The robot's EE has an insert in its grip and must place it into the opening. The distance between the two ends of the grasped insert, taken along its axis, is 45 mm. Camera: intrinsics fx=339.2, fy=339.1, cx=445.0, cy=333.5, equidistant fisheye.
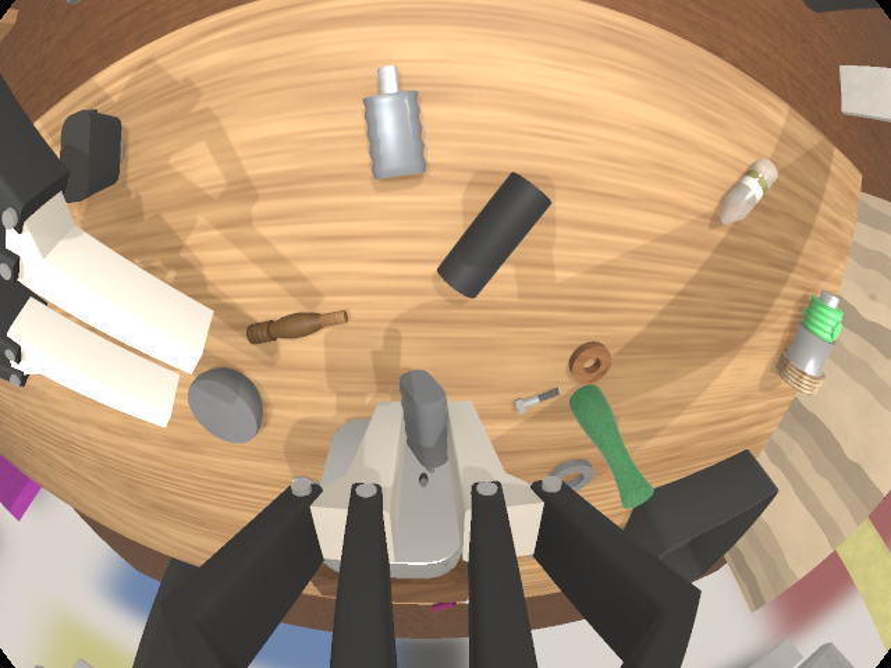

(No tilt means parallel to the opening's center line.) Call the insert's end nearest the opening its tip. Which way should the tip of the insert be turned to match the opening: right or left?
Left
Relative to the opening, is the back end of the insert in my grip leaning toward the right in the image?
No
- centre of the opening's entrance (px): (423, 479)
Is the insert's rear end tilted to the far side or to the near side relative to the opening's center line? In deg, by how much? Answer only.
2° to the near side
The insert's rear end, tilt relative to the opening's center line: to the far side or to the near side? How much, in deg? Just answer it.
2° to the near side
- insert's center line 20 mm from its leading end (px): (425, 435)
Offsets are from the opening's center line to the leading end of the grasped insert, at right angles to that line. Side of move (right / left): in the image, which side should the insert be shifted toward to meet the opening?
Left
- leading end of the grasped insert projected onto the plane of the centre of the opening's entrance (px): (429, 483)
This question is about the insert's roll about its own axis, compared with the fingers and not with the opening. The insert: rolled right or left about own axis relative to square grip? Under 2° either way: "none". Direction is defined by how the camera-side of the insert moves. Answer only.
right
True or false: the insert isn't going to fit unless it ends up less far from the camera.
False
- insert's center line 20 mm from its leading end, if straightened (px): (428, 434)
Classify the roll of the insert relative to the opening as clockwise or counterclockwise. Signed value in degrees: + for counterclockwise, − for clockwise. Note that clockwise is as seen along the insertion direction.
28
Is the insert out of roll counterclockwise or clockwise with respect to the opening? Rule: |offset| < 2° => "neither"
counterclockwise
